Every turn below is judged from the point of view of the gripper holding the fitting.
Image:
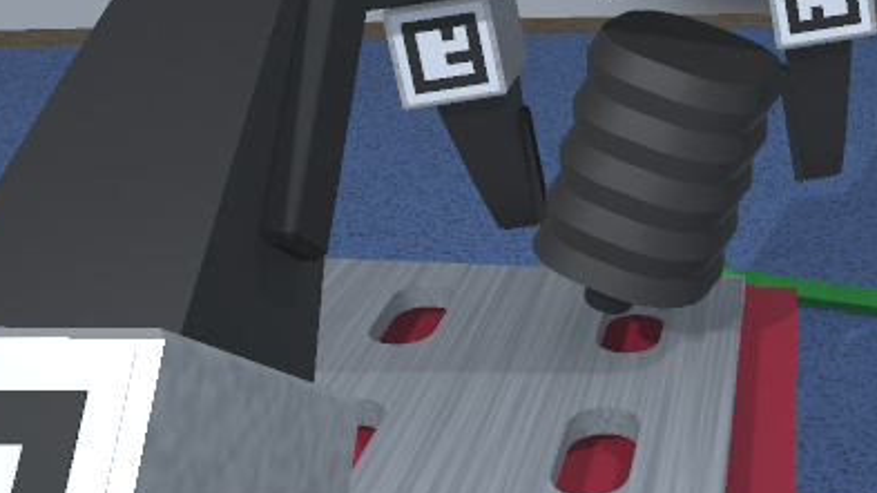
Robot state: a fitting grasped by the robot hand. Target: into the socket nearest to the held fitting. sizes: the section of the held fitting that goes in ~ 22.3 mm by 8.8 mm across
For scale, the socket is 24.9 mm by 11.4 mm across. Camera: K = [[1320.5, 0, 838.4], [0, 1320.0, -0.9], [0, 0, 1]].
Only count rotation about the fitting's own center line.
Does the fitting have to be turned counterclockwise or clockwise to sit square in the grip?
counterclockwise
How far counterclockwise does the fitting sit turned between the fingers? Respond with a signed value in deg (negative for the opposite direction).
-16.9
